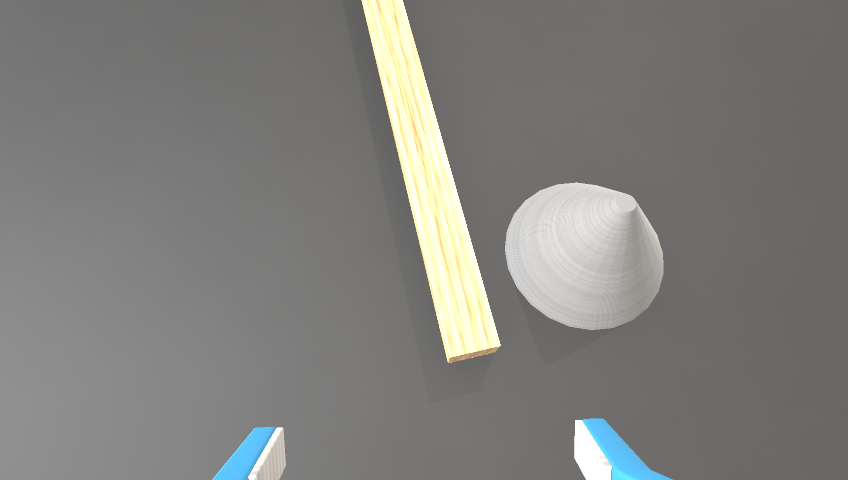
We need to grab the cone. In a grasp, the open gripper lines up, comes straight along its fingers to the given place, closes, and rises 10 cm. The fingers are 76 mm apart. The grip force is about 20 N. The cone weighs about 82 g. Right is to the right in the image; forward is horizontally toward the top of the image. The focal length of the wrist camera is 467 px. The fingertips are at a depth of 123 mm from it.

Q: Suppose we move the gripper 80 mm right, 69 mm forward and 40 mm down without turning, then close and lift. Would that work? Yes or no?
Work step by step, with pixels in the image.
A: Open fingertips: (535, 253) and (727, 248)
Their height above the table: 42 mm
Way in: clear.
Between the pads: nothing. They close 1 mm short of it.
Answer: No
